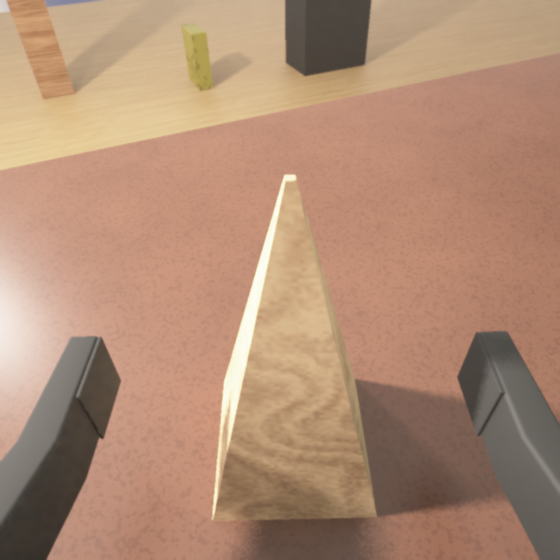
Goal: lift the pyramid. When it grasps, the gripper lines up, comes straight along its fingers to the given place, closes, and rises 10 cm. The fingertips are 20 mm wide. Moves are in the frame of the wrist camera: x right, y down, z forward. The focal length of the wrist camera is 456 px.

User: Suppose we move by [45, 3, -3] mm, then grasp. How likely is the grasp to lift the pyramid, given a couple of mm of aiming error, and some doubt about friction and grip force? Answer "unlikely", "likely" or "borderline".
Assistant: unlikely

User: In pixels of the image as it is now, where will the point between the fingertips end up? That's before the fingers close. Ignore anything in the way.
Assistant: [455, 371]

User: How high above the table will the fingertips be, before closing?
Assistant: 41 mm
